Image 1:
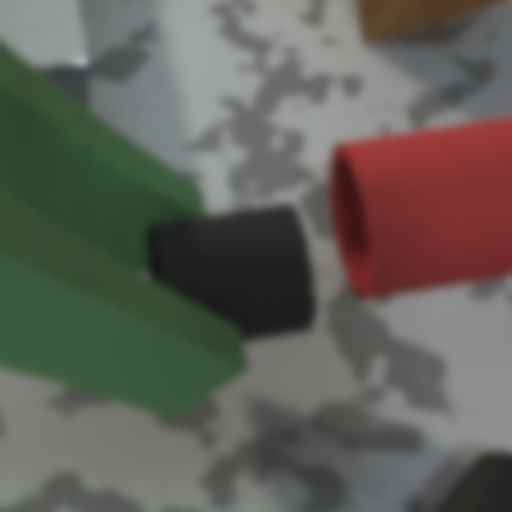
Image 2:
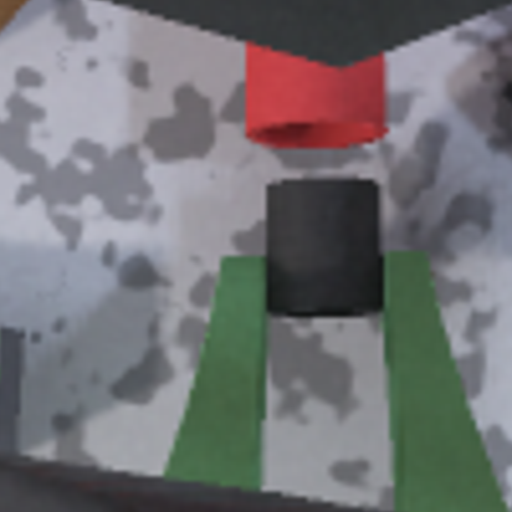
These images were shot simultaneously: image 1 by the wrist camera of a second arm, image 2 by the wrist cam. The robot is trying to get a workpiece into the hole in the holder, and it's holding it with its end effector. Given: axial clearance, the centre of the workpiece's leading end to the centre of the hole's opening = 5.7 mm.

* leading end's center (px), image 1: (299, 266)
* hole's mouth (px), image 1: (349, 221)
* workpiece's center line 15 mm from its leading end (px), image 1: (172, 287)
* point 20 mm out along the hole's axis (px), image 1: (177, 249)
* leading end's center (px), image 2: (322, 187)
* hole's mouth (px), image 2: (316, 135)
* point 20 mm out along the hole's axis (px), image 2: (319, 291)
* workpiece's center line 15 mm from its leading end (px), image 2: (325, 300)
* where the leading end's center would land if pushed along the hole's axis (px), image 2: (322, 144)
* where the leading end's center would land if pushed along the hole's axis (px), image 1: (346, 258)
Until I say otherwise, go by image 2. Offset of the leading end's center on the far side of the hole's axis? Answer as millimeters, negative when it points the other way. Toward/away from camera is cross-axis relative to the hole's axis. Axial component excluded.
+6.1
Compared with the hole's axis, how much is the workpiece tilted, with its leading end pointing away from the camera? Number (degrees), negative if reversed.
0
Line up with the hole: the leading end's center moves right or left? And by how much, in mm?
left, 0.7 mm
